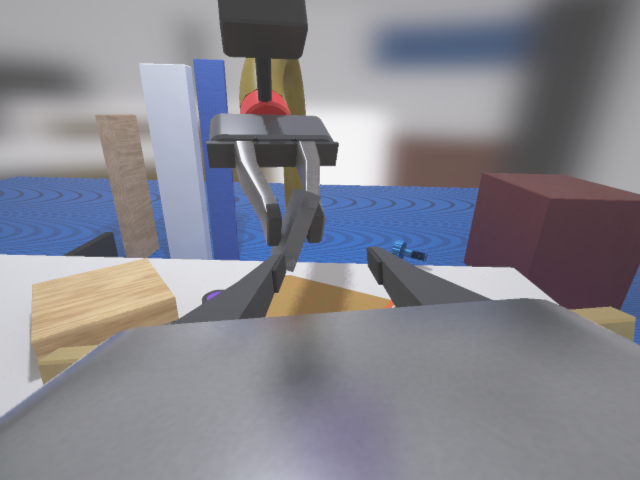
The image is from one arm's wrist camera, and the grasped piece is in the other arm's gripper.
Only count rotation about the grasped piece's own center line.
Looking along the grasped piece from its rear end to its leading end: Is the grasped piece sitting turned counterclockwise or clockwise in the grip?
Counterclockwise

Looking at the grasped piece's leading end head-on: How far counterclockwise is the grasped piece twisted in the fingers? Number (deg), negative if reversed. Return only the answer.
-22.4
